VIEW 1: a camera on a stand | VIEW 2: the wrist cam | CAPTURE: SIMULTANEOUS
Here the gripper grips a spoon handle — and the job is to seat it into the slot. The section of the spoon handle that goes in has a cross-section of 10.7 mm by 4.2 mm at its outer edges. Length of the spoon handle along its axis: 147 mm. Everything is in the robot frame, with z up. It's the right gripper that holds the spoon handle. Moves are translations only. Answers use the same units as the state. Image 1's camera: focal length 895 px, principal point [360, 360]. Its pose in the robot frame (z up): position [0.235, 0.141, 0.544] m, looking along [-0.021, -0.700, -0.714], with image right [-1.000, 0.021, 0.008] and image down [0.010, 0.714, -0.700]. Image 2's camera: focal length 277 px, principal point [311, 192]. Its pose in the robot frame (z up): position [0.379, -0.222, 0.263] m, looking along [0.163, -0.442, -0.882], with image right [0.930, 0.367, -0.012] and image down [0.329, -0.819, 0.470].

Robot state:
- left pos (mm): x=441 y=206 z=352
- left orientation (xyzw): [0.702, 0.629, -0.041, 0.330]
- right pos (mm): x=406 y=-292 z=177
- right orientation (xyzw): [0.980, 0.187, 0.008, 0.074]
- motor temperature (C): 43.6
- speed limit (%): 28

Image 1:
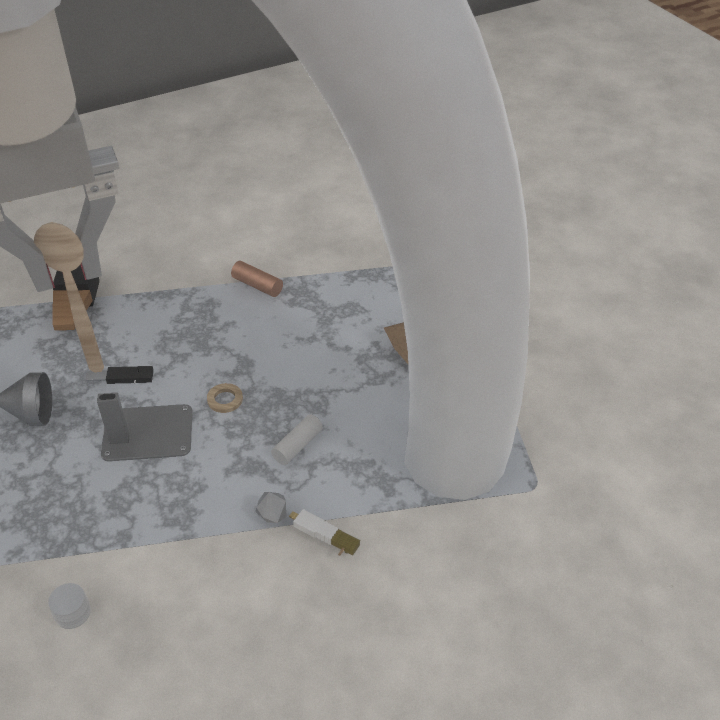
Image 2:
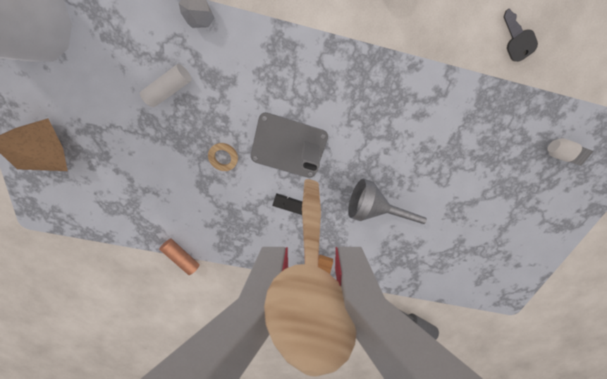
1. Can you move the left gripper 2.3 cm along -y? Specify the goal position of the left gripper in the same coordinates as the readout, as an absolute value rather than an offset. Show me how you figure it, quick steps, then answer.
Now at x=441 y=206 z=352
Move by x=0 y=-23 z=0
x: 441 + 0 = 441
y: 206 - 23 = 183
z: 352 + 0 = 352
Answer: x=441 y=183 z=352

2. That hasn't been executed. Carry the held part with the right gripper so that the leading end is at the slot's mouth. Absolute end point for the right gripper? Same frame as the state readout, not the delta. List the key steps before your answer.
Now at x=406 y=-292 z=177
Move by x=-1 y=-1 z=-29
x: 406 - 1 = 405
y: -292 - 1 = -293
z: 177 - 29 = 148
Answer: x=405 y=-293 z=148
